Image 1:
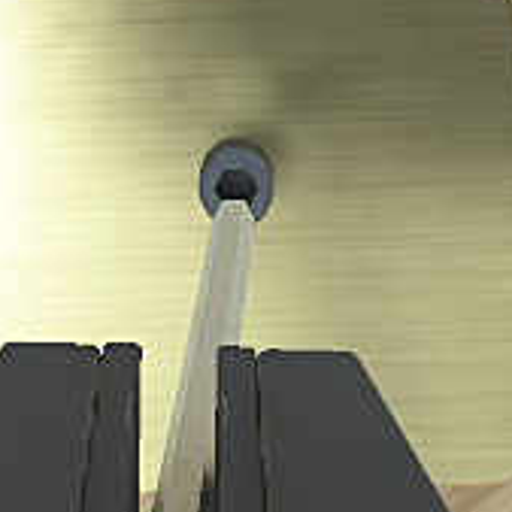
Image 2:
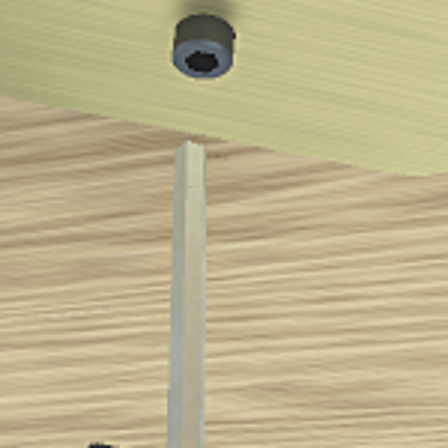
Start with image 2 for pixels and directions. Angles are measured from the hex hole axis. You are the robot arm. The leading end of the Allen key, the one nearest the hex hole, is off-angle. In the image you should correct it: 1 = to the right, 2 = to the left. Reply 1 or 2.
1

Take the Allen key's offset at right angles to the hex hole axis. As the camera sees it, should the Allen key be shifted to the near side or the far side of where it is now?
the near side

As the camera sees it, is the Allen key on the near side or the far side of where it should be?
the far side

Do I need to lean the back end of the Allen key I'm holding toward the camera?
No.

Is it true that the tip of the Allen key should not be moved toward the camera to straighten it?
No
